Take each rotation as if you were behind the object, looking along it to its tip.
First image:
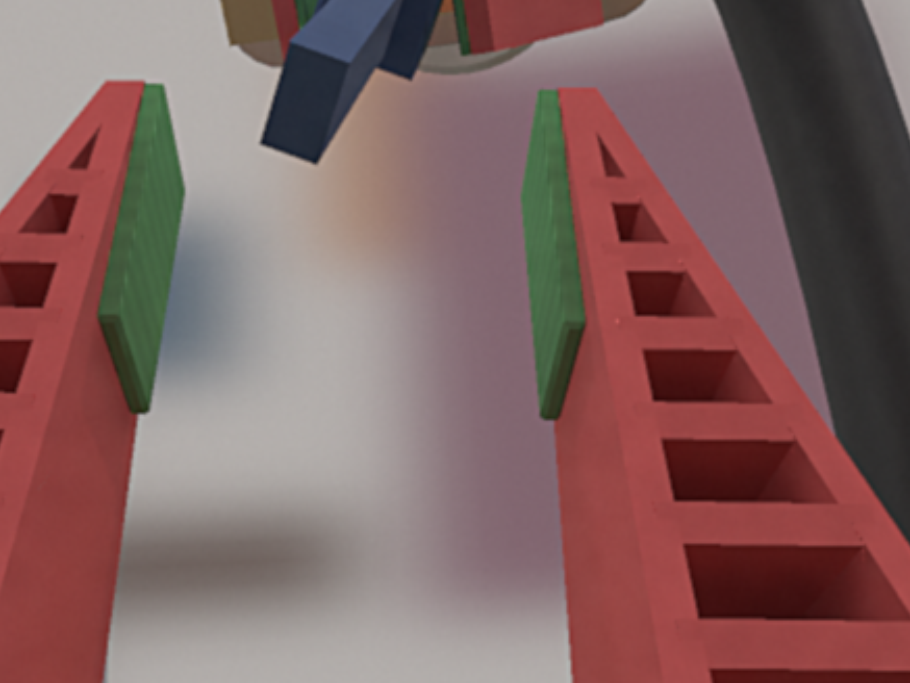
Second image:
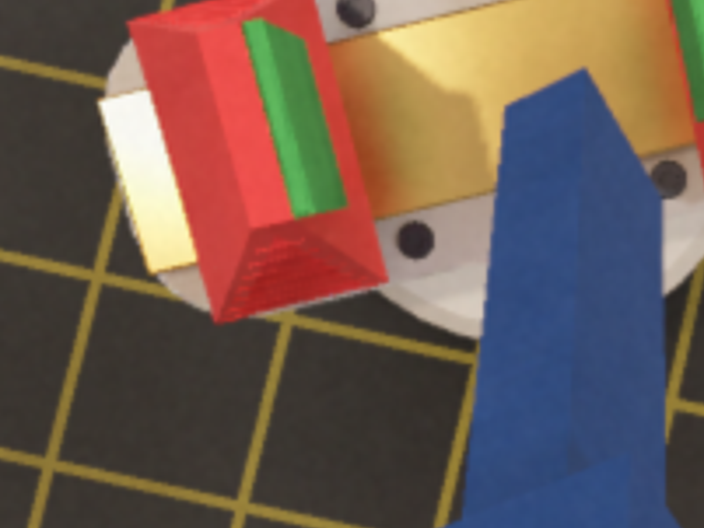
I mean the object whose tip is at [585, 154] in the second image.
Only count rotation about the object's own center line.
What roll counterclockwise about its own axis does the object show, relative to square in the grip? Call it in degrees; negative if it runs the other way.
28
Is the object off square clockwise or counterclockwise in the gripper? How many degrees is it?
Counterclockwise, 28°
